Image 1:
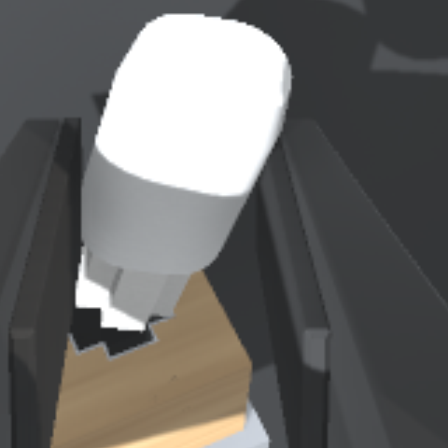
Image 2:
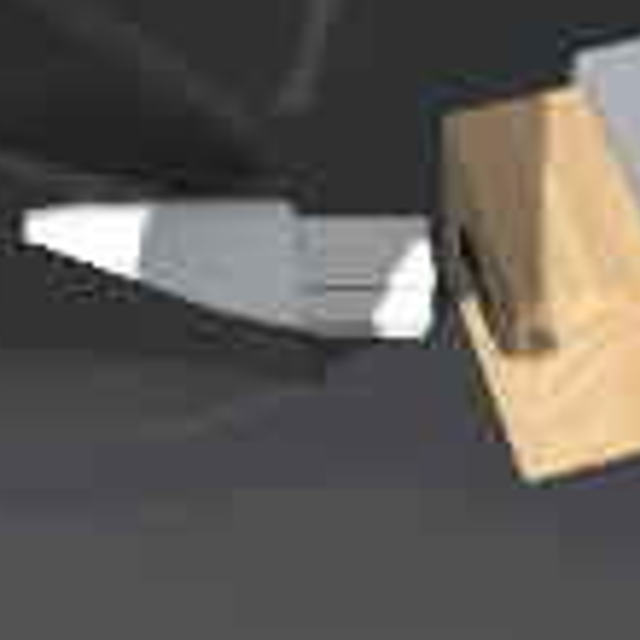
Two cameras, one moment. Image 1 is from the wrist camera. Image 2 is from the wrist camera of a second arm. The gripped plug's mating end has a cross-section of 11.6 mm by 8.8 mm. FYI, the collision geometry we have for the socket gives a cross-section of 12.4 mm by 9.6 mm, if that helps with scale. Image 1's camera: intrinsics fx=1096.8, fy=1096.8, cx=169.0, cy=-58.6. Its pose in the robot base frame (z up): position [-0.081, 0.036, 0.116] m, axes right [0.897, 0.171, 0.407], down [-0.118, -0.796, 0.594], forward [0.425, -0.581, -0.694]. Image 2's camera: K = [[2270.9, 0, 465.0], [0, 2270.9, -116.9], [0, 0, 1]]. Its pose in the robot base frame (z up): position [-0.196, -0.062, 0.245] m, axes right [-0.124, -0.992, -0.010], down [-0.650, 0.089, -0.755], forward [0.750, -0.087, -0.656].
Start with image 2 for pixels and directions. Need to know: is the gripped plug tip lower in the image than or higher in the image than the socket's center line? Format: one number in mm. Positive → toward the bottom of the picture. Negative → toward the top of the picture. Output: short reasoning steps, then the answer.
Leading end at (425, 277), socket at (475, 276)
Gap along the axis ≈ 5.5 mm
Pushed straight in, it lands at (472, 265)
Its miss has a component of 11.1 px toward the top of the picture
Scale that way ≈ 9.08 px/mm
Offset = 11.1 / 9.08 = 1.2 mm
Final answer: -1.2

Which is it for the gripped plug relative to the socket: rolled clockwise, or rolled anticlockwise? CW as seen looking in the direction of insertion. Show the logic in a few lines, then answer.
Across its leading end, its midline runs from (422, 226) to (429, 328)
Matched to the socket, that would run from (419, 237) to (432, 318)
So it's rolled about 24° clockwise
Final answer: Clockwise

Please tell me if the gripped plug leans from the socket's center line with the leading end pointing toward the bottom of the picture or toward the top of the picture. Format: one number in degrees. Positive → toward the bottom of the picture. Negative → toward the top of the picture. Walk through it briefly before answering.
Leading end at (425, 277)
30 mm back along its center line: (154, 280)
If it were straight, that would be at (159, 341)
The difference has a component of 60.3 px toward the top of the picture
At about 9.32 px/mm, that's 60.3 / 9.32 = 6.5 mm
Its rear end leans asin(6.5 / 30) = 13° that way, so its leading end points toward the bottom of the picture
Final answer: 13
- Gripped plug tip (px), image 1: (123, 286)
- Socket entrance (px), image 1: (114, 308)
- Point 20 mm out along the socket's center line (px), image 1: (112, 211)
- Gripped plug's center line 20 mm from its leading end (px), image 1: (159, 198)
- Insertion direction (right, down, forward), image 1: [-0.02, 0.77, 0.64]
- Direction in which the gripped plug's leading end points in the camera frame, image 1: [-0.22, 0.70, 0.68]
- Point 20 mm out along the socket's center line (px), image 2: (300, 318)
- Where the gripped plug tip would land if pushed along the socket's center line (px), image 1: (123, 311)
